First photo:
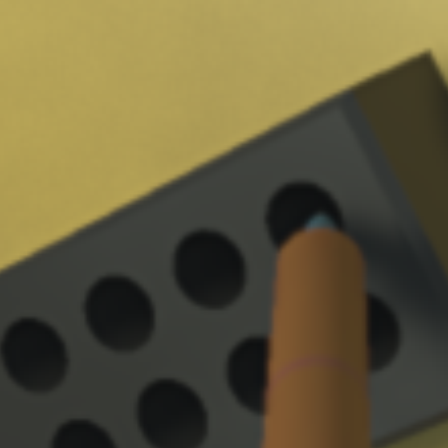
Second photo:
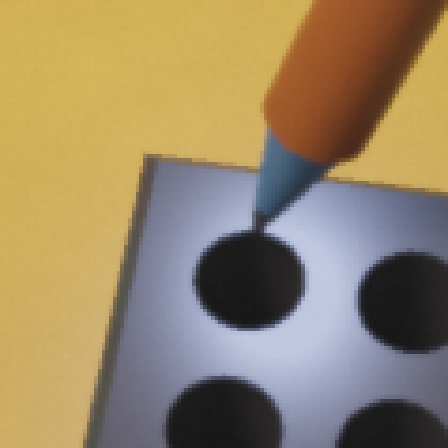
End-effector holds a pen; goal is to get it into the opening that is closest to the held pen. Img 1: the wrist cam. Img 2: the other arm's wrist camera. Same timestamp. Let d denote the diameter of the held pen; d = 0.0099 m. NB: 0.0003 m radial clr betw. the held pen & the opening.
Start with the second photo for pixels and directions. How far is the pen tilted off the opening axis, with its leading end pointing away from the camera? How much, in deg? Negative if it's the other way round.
-12
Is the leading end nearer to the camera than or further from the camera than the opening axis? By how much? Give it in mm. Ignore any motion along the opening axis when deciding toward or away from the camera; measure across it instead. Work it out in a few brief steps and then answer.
The second photo: leading end at [255, 229], opening at [249, 279]
The first photo: leading end at [321, 215], opening at [304, 222]
Let g be the gap along the axis, d the offset away from the second photo's camera, and s the offset to the right in the second photo
s ≈ 0.6 mm
In the second photo it looks 4.6 mm out along the axis: 0.47 g + 0.88 d = 4.6
In the first photo it looks -2.2 mm out along the axis: 0.46 g - 0.89 d - 0.06 s = -2.2
Solving: g = 2.7 mm, d = 3.8 mm
Answer: 3.8 mm further
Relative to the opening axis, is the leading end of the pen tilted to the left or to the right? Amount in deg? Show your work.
Leading end at [255, 229]
20 mm back along its center line: [336, 82]
If it were straight, that would be at [255, 111]
The difference has a component of 82.4 px to the right
At about 12.02 px/mm, that's 82.4 / 12.02 = 6.9 mm
Its rear end leans asin(6.9 / 20) = 20° that way, so its leading end points to the left
Answer: 20° left
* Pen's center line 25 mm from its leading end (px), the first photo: [319, 307]
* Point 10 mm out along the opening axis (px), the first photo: [271, 243]
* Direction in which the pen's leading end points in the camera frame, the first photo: [0.01, -0.30, 0.95]
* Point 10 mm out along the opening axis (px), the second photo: [249, 226]
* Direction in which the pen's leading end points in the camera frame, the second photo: [-0.32, 0.63, 0.70]
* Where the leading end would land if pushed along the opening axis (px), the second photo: [255, 243]
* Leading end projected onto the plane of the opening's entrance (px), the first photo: [329, 210]
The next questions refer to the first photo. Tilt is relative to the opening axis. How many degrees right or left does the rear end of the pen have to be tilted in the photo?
21° left.
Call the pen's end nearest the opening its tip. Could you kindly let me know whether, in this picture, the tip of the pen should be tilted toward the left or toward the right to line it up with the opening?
The tip should be tilted toward the right.
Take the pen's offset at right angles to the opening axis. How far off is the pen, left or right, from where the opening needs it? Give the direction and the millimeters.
3.3 mm right
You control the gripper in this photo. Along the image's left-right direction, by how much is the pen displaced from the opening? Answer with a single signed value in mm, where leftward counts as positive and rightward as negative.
-3.3 mm
